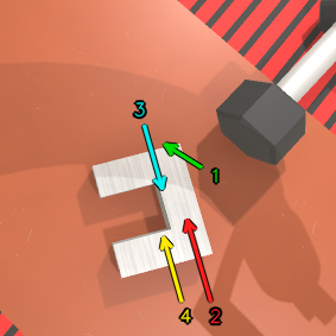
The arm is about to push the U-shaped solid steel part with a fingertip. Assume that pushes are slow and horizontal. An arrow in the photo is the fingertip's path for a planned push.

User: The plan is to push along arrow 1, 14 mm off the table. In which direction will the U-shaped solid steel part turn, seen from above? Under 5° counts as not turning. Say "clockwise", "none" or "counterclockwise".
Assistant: counterclockwise
